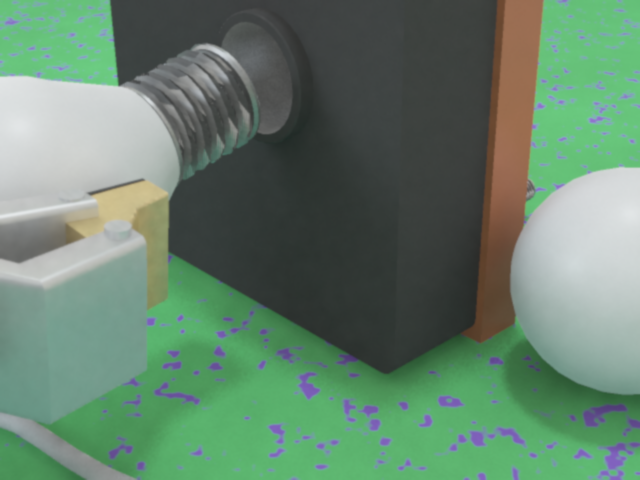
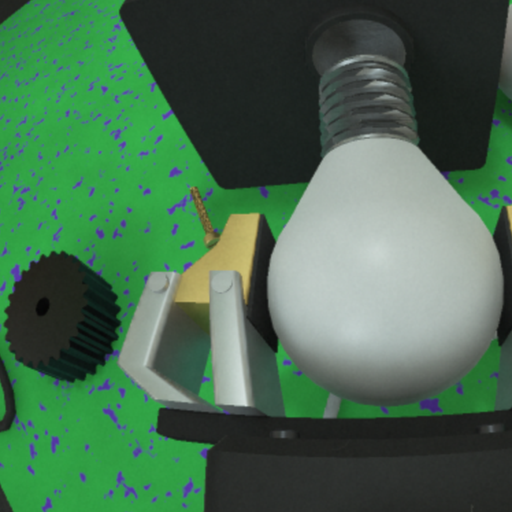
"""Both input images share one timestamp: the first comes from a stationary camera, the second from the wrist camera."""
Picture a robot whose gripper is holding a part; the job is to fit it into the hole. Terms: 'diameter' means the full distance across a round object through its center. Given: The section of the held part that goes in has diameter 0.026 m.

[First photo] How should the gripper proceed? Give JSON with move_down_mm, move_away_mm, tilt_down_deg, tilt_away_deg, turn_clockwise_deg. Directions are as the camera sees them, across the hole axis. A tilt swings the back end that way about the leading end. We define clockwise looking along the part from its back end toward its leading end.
{"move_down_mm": -1.1, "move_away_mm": 1.0, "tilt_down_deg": -11, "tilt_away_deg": -2, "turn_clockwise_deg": 0}
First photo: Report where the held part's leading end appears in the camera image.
[225, 92]
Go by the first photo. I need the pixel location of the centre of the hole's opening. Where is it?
[254, 78]
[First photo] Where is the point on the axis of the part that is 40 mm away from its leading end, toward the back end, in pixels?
[90, 169]
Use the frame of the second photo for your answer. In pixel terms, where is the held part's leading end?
[363, 81]
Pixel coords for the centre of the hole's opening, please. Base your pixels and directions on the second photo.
[358, 57]
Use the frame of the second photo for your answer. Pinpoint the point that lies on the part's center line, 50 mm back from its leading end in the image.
[381, 254]
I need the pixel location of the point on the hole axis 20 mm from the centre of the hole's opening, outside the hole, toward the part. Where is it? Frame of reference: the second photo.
[358, 105]
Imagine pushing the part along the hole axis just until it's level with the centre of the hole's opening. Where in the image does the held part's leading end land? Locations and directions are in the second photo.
[363, 58]
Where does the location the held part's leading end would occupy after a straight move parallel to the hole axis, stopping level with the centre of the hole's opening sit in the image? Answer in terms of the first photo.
[258, 82]
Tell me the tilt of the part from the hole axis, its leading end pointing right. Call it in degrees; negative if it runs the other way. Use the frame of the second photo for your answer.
-4
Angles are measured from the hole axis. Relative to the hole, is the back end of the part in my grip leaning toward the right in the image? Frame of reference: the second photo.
Yes
